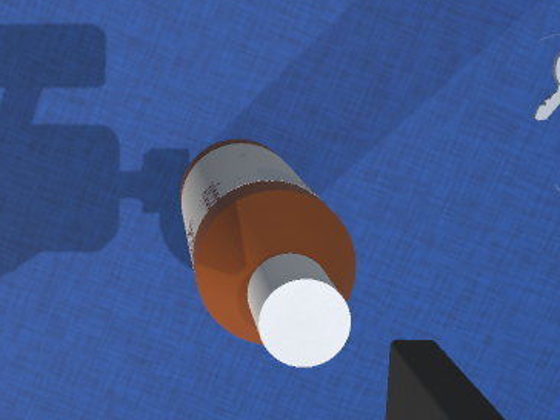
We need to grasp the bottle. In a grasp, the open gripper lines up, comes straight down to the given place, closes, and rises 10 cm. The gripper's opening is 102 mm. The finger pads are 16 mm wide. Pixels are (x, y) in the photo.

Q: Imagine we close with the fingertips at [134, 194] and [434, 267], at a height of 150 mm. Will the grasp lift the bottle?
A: No
